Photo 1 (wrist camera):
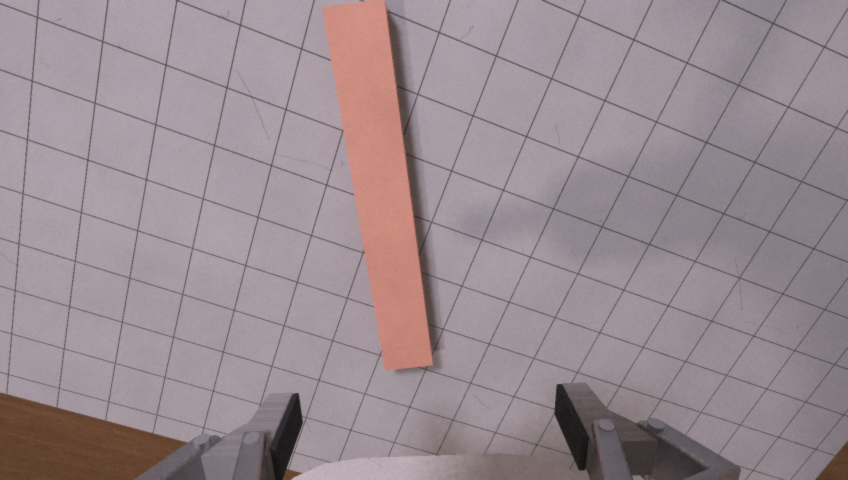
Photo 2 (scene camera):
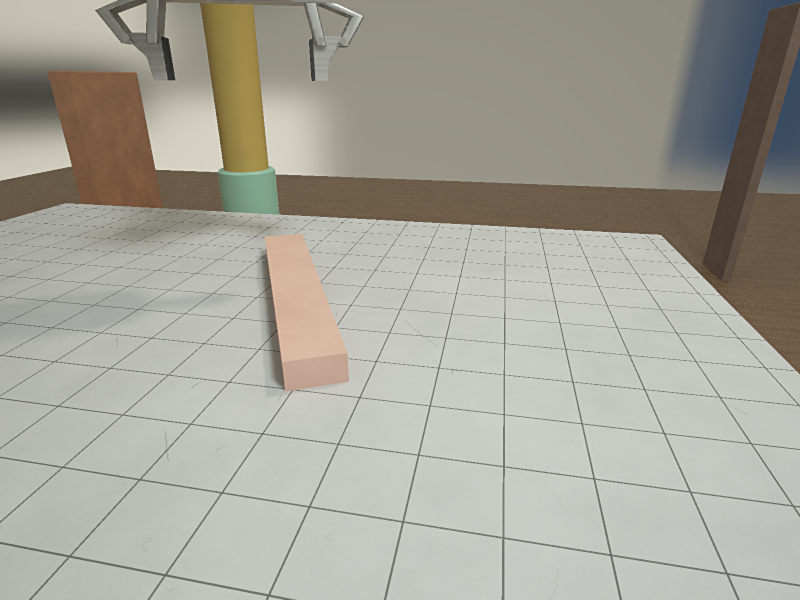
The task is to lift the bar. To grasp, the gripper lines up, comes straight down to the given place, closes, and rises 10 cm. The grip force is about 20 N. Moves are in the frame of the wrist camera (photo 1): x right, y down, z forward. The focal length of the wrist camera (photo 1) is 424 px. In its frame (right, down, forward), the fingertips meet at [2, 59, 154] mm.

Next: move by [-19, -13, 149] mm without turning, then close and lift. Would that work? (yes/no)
yes

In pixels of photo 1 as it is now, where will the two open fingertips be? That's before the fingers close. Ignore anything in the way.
[335, 306] and [463, 302]

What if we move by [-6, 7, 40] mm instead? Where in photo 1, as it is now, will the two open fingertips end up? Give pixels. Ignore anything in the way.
[312, 388] and [513, 381]

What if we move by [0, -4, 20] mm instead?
[316, 379] and [541, 372]

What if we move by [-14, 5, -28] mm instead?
[225, 463] and [536, 452]

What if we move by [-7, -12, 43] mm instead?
[313, 345] and [512, 338]
